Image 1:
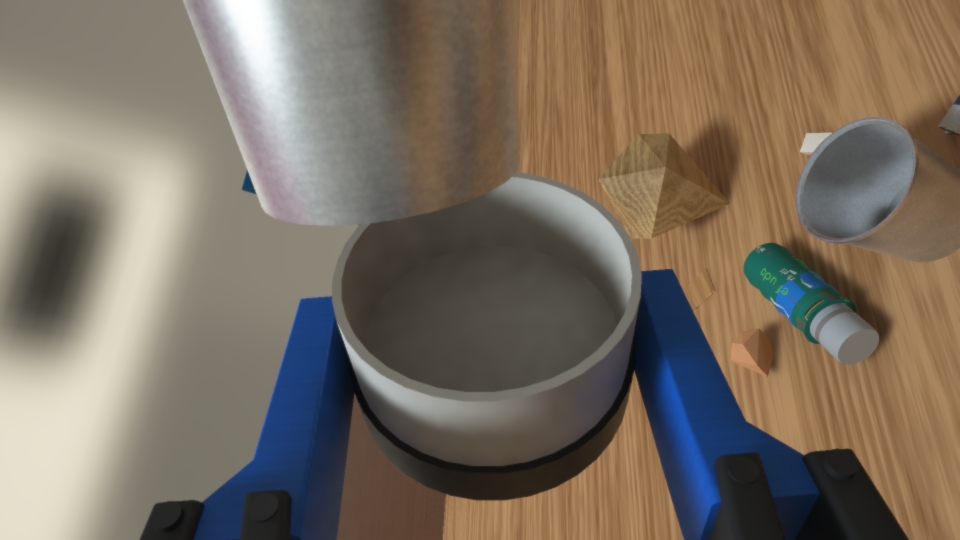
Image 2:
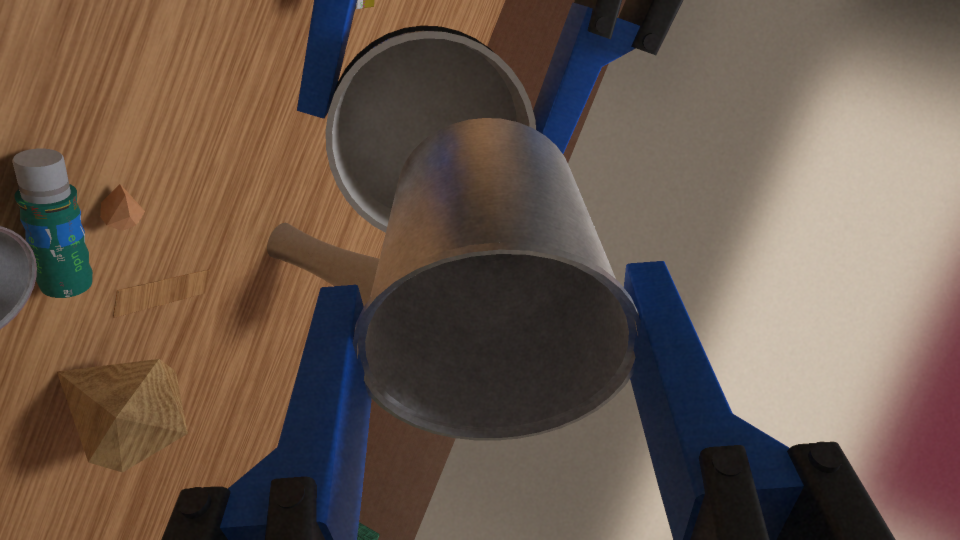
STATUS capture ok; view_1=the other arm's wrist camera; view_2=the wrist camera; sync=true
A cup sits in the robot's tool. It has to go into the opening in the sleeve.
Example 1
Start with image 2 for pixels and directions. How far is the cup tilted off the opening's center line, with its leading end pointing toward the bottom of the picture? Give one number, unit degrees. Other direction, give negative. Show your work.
Leading end at (485,196)
50 mm back along its center line: (496,334)
If it were straight, that would be at (516,256)
The difference has a component of 83.9 px toward the bottom of the picture
At about 4.47 px/mm, that's 83.9 / 4.47 = 18.8 mm
Its rear end leans asin(18.8 / 50) = 22° that way, so its leading end points toward the top of the picture
=> -22
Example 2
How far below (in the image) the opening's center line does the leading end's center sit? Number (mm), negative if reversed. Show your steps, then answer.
Leading end at (485,196), opening at (433,143)
Gap along the axis ≈ 19.3 mm
Pushed straight in, it lands at (477,180)
Its miss has a component of 38.5 px toward the bottom of the picture
Scale that way ≈ 3.39 px/mm
Offset = 38.5 / 3.39 = 11.4 mm
=> 11.4
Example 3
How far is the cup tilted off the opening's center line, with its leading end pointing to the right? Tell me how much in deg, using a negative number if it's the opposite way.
4
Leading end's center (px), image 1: (392,176)
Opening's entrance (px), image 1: (484,268)
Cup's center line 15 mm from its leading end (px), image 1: (376,94)
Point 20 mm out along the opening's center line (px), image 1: (478,191)
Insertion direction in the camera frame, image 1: [0.06, 0.68, 0.73]
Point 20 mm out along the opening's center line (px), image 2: (437,155)
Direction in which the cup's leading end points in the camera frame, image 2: [-0.04, -0.67, 0.74]
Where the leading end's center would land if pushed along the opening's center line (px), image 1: (407,249)
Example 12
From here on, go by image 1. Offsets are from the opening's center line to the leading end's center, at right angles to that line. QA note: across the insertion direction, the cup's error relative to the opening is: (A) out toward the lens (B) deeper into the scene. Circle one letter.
B
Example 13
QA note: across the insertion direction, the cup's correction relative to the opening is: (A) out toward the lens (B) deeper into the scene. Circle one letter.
A
